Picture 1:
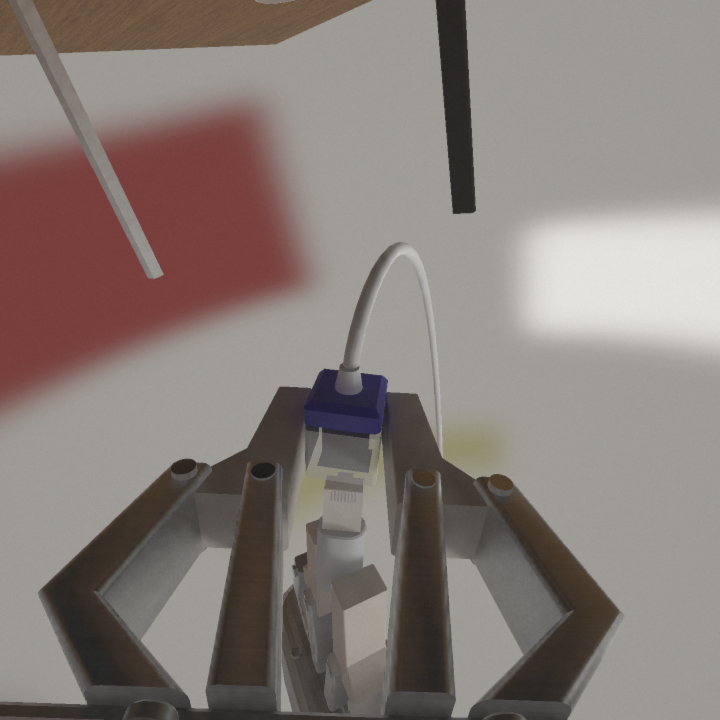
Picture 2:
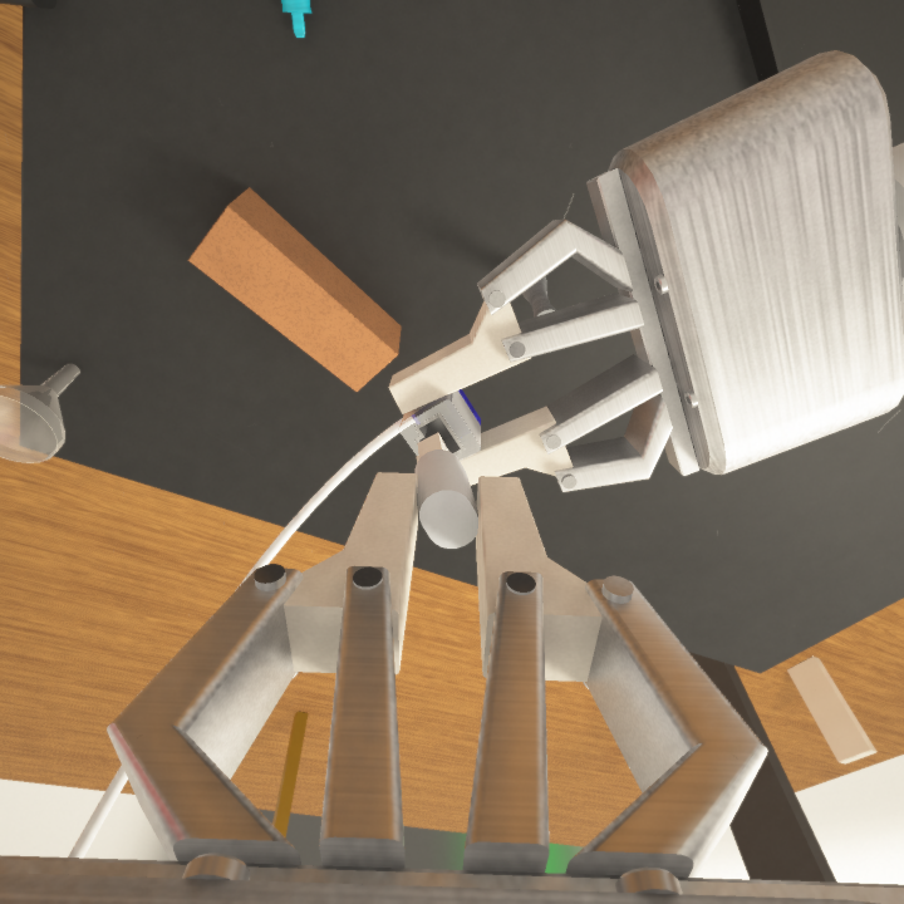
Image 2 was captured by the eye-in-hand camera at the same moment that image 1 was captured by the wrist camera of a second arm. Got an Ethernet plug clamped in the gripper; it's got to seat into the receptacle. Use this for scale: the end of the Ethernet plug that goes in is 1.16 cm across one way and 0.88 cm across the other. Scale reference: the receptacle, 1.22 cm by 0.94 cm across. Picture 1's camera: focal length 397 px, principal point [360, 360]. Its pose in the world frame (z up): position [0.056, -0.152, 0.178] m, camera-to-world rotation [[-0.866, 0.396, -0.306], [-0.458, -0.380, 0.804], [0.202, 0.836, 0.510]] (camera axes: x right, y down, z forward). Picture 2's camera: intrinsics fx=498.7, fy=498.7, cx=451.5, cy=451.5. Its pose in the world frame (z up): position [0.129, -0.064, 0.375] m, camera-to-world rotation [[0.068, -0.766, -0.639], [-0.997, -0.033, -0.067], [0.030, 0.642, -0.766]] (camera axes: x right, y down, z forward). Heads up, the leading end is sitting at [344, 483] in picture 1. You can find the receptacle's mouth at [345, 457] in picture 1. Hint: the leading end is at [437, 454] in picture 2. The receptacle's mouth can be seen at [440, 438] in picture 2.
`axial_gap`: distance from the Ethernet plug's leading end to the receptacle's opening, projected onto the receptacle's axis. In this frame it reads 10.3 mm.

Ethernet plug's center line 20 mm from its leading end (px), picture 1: [341, 535]
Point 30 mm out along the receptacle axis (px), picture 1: [342, 526]
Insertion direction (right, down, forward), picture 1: [0.05, -0.87, -0.50]
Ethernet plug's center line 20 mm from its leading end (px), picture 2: [443, 484]
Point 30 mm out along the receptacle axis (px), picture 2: [431, 489]
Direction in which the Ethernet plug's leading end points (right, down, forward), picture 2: [-0.09, -0.36, 0.93]
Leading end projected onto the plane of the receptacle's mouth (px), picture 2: [440, 439]
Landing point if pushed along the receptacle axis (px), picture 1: [345, 457]

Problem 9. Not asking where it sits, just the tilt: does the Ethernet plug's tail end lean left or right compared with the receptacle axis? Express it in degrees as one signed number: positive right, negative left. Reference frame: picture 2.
7

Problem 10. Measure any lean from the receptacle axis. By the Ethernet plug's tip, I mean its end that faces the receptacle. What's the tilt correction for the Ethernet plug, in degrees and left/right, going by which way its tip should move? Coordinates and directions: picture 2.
7° right

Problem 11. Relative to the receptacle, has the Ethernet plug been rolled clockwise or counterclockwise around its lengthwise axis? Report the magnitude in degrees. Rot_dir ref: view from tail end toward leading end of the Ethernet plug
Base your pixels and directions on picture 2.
5 degrees clockwise

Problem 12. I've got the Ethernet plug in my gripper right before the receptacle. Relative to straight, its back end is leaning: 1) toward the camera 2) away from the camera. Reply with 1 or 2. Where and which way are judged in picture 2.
1

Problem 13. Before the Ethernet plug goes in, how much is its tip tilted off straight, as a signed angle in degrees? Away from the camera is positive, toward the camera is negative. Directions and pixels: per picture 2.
+6°
